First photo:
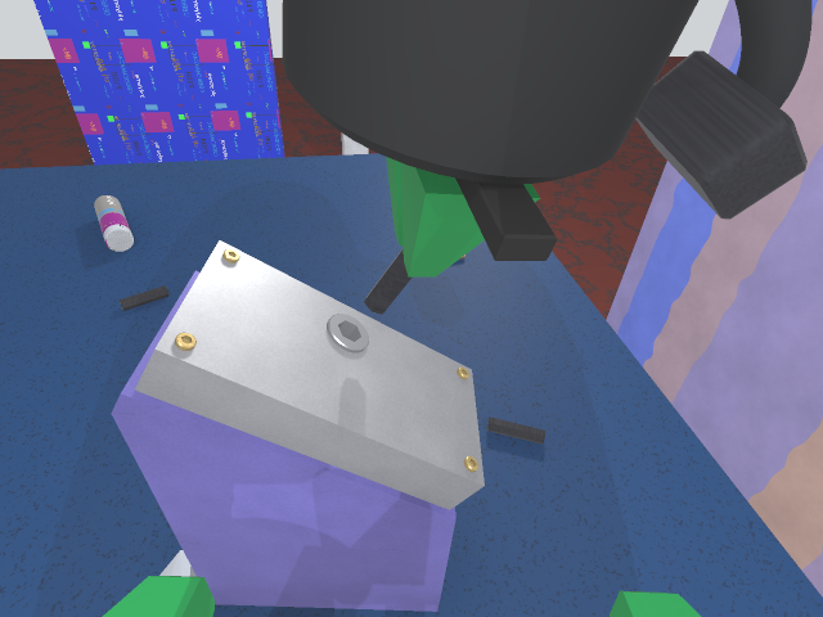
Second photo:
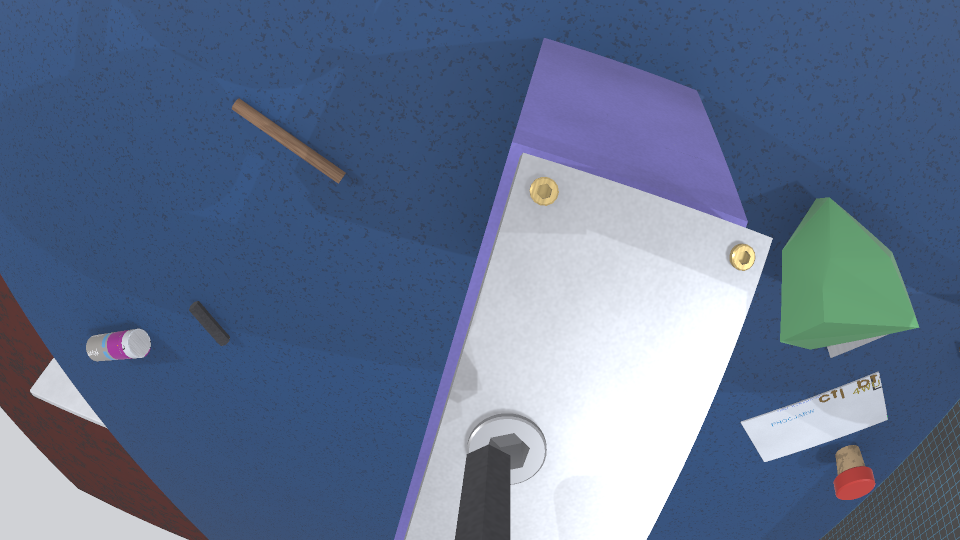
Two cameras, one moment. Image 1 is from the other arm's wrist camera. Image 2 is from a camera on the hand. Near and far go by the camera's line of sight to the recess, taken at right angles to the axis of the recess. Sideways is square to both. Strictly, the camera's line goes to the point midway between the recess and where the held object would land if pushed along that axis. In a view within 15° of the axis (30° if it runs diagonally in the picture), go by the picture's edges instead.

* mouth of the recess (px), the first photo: [349, 330]
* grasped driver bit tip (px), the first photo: [374, 305]
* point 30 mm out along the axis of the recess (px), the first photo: [398, 271]
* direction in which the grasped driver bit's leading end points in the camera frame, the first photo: [-0.54, 0.65, 0.54]
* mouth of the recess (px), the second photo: [506, 452]
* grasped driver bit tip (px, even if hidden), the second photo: [488, 463]
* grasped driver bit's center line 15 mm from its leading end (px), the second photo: [485, 514]
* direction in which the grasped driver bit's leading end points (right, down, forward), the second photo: [0.04, -0.19, 0.98]
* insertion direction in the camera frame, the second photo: [0.03, -0.16, 0.99]
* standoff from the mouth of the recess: 11 mm
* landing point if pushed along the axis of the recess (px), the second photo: [489, 436]
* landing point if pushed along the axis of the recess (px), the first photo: [357, 325]
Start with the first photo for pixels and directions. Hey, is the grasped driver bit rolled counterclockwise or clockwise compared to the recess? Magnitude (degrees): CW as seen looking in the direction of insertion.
16° counterclockwise
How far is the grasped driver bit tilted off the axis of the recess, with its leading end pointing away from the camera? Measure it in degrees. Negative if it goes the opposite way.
+1
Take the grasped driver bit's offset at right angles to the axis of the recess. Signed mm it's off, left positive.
-1 mm
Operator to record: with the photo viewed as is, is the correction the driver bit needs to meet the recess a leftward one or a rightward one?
Leftward
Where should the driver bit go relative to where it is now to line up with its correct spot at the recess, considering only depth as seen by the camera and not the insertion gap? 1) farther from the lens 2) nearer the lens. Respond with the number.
2
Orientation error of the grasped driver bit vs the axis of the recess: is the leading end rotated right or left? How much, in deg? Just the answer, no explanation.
1° right
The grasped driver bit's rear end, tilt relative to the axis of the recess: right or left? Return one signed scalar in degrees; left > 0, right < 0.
+1
